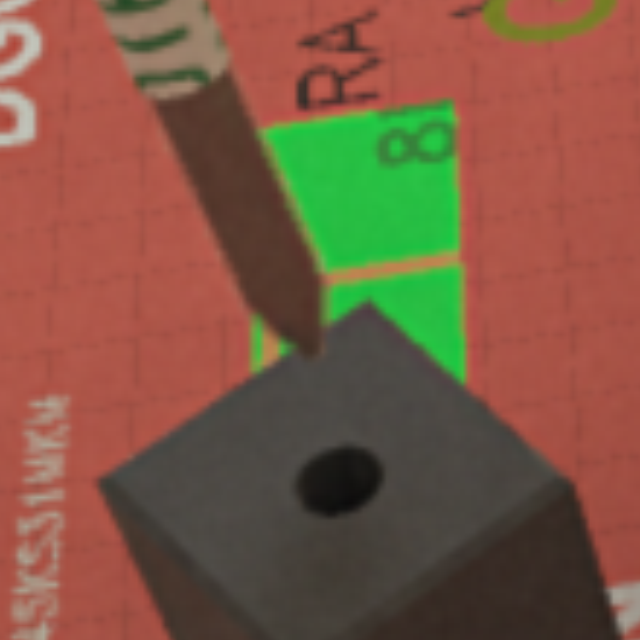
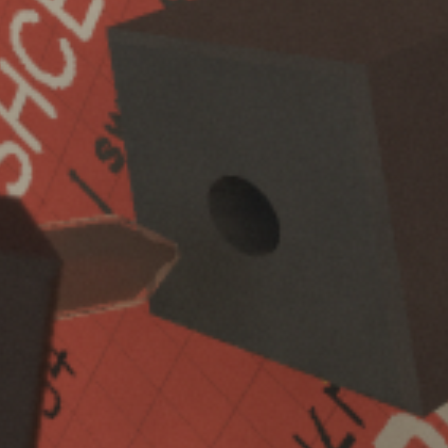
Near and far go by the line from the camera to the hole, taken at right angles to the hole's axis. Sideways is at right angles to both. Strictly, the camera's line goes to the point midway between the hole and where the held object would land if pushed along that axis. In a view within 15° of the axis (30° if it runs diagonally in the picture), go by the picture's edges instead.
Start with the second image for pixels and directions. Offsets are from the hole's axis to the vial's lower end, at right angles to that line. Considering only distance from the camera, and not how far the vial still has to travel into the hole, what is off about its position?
It is too close to the camera
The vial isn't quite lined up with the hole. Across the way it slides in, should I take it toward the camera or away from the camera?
away
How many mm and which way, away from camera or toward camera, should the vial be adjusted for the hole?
5.2 mm away from the camera.
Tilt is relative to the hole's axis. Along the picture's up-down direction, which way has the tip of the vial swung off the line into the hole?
Downward
